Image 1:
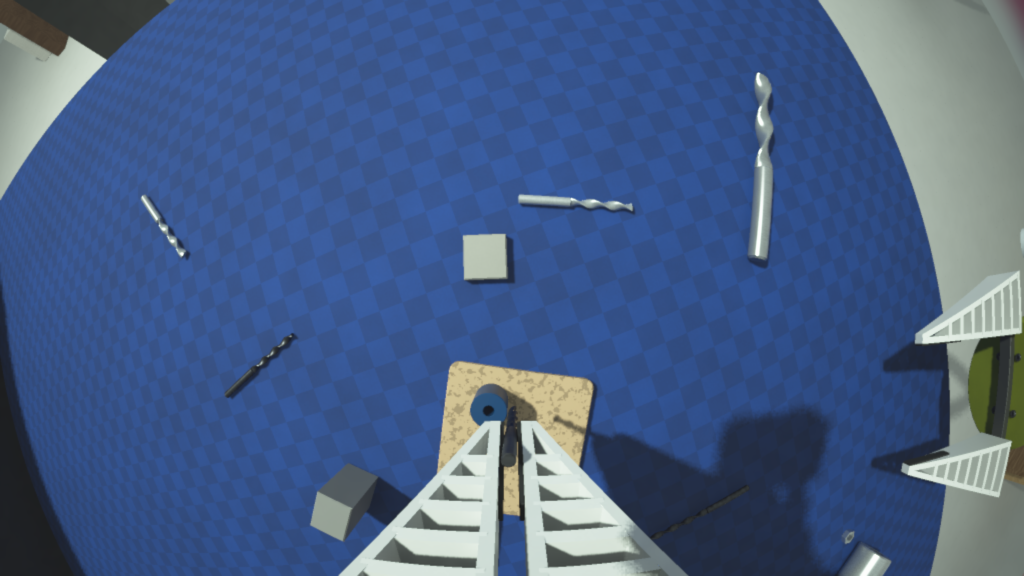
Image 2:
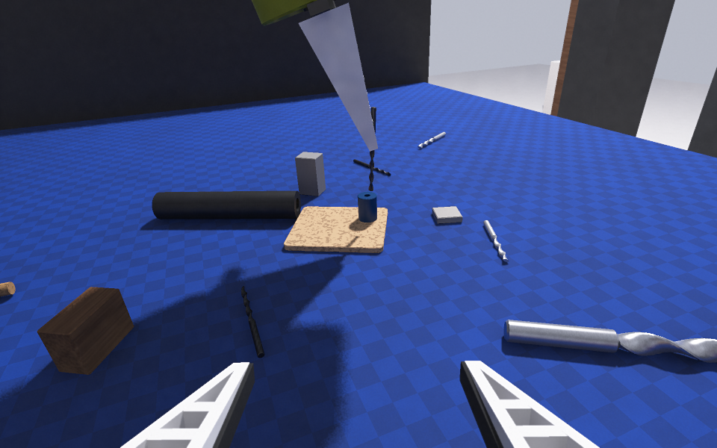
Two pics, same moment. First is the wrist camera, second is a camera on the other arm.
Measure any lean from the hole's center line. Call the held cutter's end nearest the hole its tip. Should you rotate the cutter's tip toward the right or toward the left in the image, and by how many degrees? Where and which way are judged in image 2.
Toward the right, 3.5°
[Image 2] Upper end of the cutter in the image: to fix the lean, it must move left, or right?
left
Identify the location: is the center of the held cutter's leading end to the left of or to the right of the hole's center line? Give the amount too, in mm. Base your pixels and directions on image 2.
Right, 3.2 mm
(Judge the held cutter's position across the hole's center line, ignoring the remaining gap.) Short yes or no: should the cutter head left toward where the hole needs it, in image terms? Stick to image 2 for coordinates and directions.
Yes
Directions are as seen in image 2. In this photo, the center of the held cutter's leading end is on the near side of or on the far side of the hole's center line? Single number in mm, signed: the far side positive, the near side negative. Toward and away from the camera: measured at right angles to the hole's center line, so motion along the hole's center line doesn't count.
-10.3
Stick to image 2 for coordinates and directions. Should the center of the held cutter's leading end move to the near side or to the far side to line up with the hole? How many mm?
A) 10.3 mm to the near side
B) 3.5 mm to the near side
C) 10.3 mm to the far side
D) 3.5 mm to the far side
C
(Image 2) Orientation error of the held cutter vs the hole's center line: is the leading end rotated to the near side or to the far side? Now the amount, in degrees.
Near side, 1.1 degrees
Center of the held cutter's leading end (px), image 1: (513, 409)
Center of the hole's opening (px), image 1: (488, 411)
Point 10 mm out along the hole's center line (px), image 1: (487, 417)
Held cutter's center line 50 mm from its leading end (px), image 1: (510, 445)
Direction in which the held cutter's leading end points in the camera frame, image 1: [0.02, 0.11, 0.99]
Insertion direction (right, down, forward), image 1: [0.01, 0.05, 1.00]
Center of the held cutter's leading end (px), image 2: (370, 190)
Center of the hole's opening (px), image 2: (367, 195)
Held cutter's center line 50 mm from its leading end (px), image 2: (373, 126)
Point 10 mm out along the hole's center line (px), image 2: (366, 183)
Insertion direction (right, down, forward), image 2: [0.04, 0.88, 0.47]
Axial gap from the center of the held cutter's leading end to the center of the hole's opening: 8.5 mm
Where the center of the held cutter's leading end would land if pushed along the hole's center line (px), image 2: (371, 200)
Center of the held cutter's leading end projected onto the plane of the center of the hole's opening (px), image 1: (513, 404)
